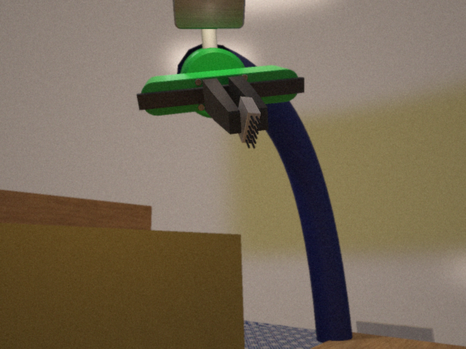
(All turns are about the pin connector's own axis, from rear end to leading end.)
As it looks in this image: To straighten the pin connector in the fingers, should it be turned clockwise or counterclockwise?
Counterclockwise

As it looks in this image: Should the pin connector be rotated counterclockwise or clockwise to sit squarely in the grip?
Counterclockwise

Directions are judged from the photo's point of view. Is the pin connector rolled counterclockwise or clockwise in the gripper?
Clockwise

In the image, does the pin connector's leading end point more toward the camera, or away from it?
Toward
